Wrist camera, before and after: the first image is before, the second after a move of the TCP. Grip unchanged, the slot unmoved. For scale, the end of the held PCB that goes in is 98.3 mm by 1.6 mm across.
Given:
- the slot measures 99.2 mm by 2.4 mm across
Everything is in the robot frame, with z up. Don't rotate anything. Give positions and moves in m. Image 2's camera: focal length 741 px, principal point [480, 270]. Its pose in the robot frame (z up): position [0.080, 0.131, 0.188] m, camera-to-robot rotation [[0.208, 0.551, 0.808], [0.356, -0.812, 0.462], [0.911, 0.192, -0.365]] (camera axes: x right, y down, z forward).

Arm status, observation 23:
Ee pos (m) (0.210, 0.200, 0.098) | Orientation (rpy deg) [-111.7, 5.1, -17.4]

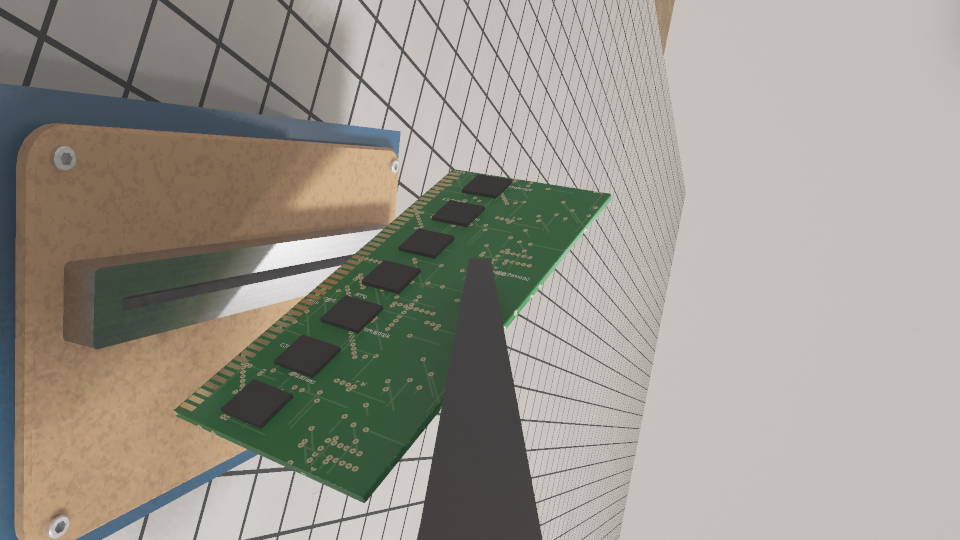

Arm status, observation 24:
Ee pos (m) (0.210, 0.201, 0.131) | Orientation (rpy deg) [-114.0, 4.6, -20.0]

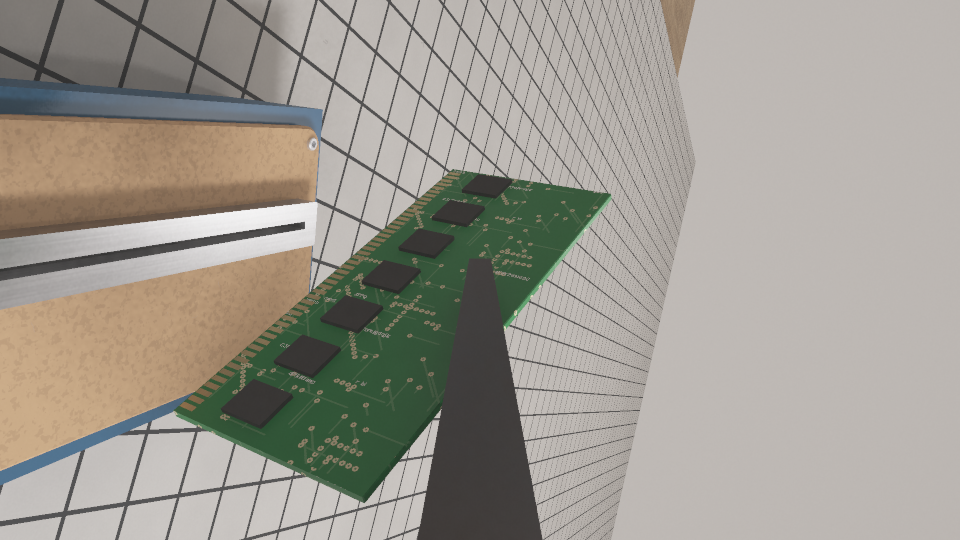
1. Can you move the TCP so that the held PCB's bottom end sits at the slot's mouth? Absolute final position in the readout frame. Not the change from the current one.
(0.210, 0.198, 0.086)
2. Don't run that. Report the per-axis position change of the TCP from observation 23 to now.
(0.000, 0.001, 0.033)
